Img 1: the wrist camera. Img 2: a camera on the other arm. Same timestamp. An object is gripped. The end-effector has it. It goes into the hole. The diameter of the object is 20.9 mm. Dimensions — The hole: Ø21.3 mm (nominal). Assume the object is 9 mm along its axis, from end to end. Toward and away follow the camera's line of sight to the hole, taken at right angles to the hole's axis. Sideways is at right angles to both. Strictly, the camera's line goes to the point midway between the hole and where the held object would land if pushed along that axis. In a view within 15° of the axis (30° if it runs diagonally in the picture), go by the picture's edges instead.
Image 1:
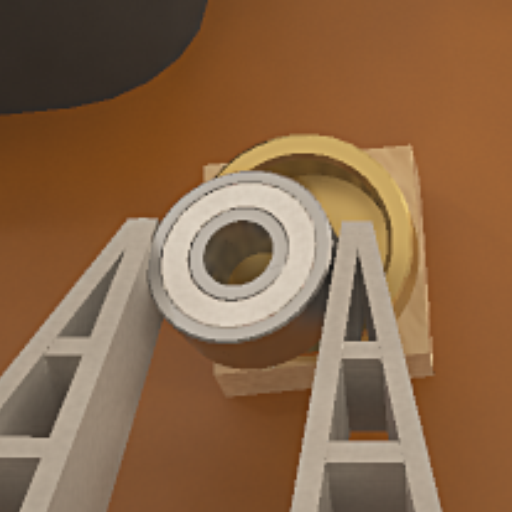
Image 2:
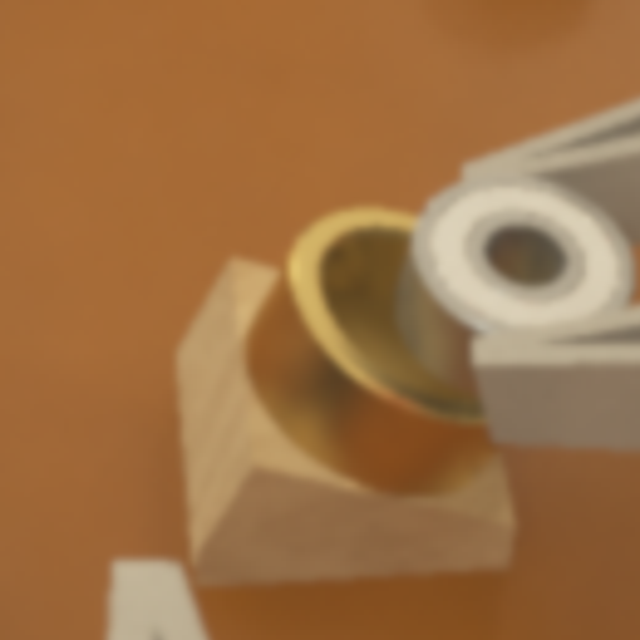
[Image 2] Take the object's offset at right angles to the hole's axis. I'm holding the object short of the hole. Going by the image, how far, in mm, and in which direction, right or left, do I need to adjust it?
6.7 mm, left
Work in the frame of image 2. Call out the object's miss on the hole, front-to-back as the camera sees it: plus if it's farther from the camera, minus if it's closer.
-0.8 mm
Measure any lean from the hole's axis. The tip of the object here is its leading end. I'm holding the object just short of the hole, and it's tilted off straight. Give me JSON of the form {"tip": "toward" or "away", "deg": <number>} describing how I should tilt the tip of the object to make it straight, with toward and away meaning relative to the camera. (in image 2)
{"tip": "toward", "deg": 12}
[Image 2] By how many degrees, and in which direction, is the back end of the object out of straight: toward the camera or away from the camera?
12°, toward the camera
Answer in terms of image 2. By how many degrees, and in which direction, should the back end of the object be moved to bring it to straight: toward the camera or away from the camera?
12°, away from the camera
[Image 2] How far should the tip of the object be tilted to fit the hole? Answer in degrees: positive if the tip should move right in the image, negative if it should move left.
-11°
